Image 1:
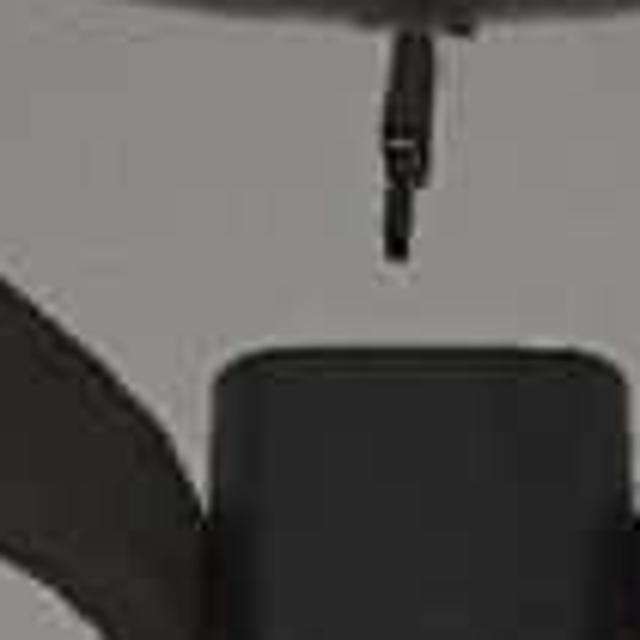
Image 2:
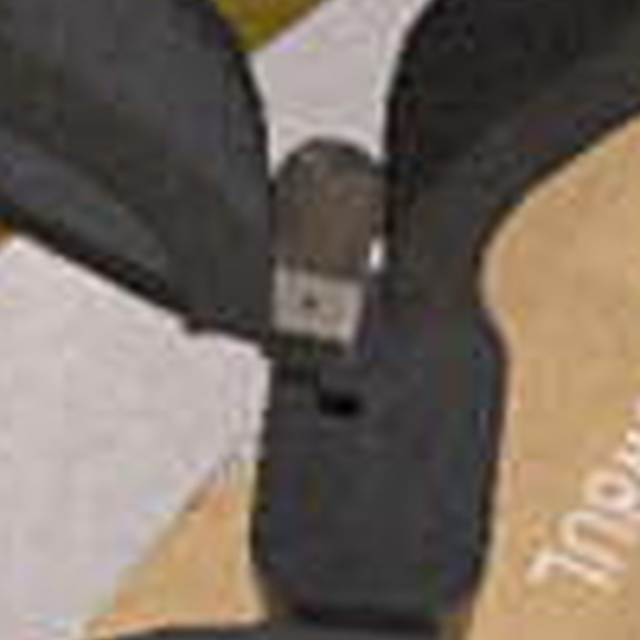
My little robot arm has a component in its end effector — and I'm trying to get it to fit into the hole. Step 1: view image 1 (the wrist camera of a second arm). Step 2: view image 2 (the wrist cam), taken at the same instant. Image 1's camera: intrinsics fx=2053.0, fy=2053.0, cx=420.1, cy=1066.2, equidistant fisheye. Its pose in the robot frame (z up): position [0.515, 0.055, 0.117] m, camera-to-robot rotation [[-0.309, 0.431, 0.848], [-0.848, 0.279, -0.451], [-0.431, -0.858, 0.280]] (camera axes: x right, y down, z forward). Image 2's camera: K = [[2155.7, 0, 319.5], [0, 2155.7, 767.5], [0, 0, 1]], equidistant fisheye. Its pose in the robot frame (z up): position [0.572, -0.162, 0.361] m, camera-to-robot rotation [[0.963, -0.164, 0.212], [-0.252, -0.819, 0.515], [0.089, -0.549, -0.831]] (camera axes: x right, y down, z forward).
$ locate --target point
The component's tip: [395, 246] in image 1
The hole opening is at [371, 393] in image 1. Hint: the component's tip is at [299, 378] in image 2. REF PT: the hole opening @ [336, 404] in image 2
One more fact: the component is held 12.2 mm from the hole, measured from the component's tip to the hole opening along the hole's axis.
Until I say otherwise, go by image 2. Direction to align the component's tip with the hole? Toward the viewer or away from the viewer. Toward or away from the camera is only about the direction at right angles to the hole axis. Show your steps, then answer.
Image 2: leading end at [299, 378], hole at [336, 404]
Image 1: leading end at [395, 246], hole at [371, 393]
Let g be the gap along the axis, d the offset away from image 2's camera, and s the offset to the right in image 2
s ≈ -3.4 mm
In image 2 it looks 2.5 mm out along the axis: 0.31 g + 0.95 d + 0.02 s = 2.5
In image 1 it looks 11.9 mm out along the axis: 0.83 g + 0.07 d - 0.55 s = 11.9
Solving: g = 12.2 mm, d = -1.3 mm
So: away

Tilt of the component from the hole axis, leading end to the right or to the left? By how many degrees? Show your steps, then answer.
Leading end at [299, 378]
50 mm back along its center line: [328, 203]
If it were straight, that would be at [284, 152]
The difference has a component of 42.2 px to the right
At about 14.22 px/mm, that's 42.2 / 14.22 = 3.0 mm
Its back end leans asin(3.0 / 50) = 3° that way, so its leading end points to the left
So: left, 3°

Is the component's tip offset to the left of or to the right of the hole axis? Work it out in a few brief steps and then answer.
Leading end at [299, 378], hole at [336, 404]
Gap along the axis ≈ 12.2 mm
Pushed straight in, it lands at [302, 417]
Its miss has a component of 35.0 px to the left
Scale that way ≈ 10.19 px/mm
Offset = 35.0 / 10.19 = 3.4 mm
So: left

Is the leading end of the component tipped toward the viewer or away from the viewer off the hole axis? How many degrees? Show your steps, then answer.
If it were straight, the component would be seen about 19° from end-on
It's seen about 15° from end-on
Its back end leans 19 - 15 = 4° toward the viewer, so its leading end points away from the viewer
So: away, 4°
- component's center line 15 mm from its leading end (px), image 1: [409, 117]
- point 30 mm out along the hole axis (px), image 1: [375, 108]
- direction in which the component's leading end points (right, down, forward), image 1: [-0.07, 0.94, -0.33]
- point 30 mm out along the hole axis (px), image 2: [335, 294]
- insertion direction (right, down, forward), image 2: [0.01, 0.15, 0.99]
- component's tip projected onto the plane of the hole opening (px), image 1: [394, 371]
